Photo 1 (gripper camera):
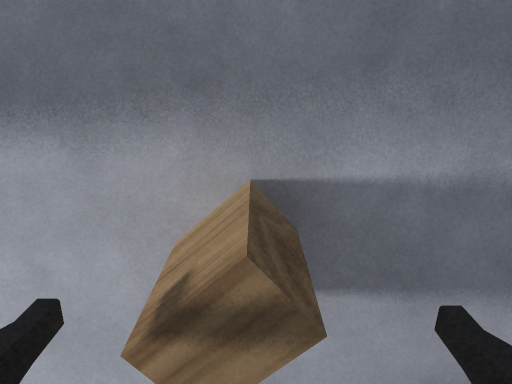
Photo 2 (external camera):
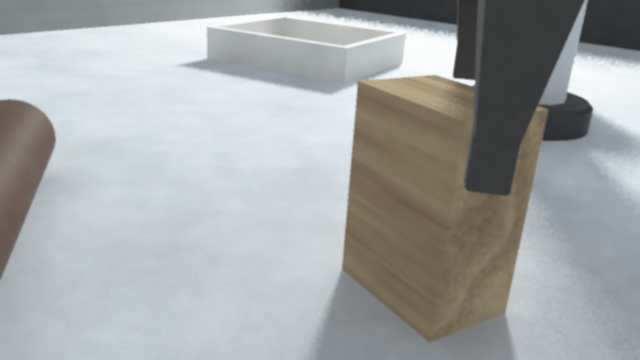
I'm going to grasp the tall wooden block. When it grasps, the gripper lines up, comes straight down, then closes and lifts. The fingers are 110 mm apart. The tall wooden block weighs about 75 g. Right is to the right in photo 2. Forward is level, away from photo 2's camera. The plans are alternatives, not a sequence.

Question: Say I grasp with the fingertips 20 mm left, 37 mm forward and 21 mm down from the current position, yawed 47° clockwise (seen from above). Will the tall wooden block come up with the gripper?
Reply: No

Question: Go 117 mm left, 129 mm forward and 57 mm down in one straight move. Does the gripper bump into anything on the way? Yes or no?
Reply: No

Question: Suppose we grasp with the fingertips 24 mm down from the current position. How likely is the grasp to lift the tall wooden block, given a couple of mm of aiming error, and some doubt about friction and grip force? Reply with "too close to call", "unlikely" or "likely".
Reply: too close to call

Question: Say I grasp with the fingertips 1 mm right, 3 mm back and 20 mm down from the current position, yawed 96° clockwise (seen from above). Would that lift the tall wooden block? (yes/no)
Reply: no

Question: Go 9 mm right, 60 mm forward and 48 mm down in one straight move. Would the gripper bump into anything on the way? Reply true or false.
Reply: true

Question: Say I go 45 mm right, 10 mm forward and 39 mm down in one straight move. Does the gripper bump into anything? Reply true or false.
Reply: false

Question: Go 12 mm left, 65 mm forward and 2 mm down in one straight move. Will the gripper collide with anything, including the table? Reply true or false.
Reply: true

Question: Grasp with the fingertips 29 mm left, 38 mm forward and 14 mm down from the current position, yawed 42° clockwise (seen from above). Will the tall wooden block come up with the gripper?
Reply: No.

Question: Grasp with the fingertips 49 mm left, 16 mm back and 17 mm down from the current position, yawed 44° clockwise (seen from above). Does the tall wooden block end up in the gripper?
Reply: No.

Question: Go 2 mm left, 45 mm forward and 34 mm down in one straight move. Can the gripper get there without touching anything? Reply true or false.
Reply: false
